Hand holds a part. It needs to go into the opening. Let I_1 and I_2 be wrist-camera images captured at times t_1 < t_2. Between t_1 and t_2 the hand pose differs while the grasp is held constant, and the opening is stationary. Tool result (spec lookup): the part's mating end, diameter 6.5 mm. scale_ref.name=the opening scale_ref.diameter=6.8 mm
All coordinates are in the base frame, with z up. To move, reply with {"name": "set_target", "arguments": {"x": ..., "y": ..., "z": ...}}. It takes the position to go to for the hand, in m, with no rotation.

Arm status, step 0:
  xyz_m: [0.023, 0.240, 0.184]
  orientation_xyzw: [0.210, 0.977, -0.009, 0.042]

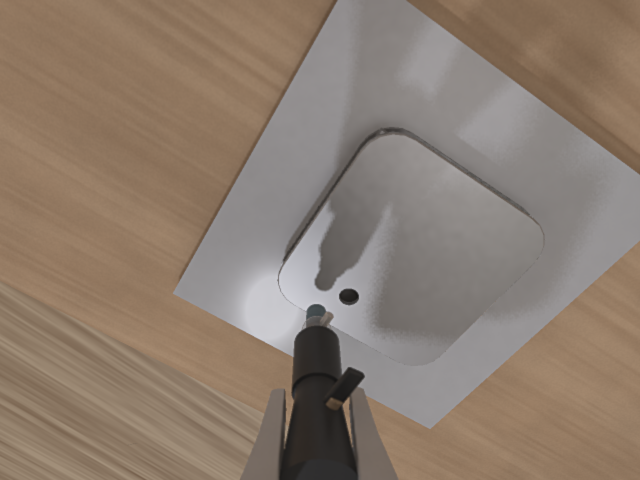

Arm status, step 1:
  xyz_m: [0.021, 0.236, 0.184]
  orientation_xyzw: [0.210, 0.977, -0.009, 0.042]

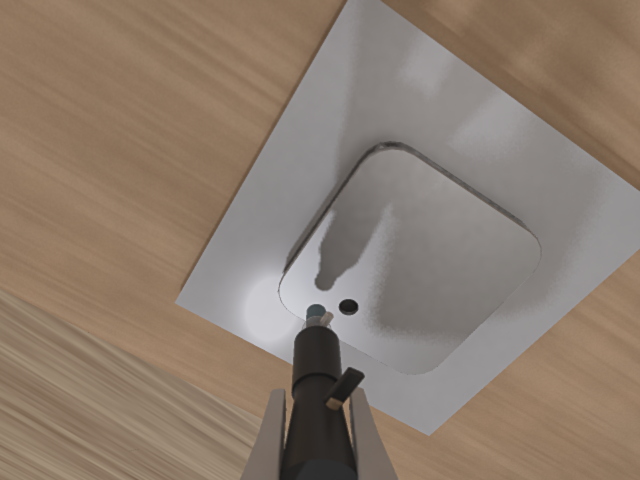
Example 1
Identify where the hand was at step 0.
[0.023, 0.240, 0.184]

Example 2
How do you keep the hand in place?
{"name": "set_target", "arguments": {"x": 0.021, "y": 0.236, "z": 0.184}}
